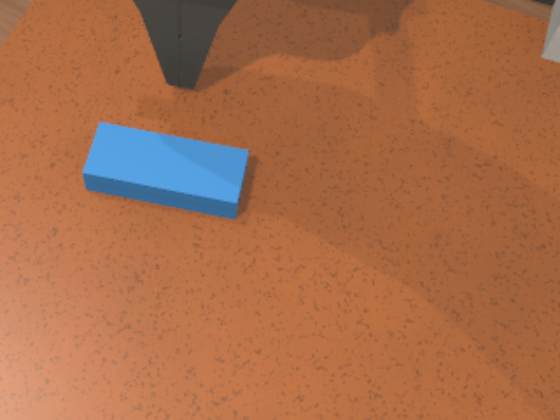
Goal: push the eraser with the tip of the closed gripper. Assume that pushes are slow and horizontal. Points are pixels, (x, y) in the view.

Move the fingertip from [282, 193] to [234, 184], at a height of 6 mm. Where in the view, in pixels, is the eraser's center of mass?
[166, 170]

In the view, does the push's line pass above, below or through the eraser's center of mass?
Through it

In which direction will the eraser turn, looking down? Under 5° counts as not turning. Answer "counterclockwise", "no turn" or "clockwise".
no turn
